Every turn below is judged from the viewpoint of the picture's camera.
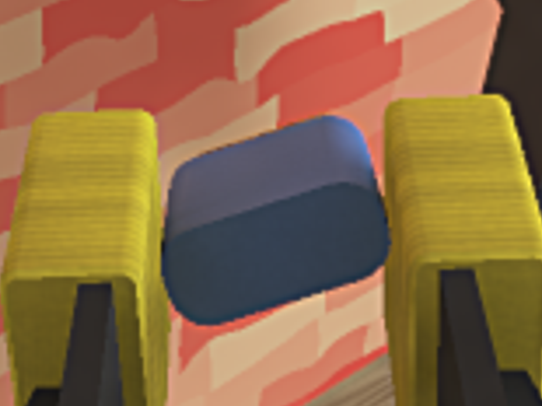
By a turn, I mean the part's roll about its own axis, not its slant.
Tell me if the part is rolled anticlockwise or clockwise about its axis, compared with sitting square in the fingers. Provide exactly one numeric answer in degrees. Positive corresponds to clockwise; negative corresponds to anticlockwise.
-16
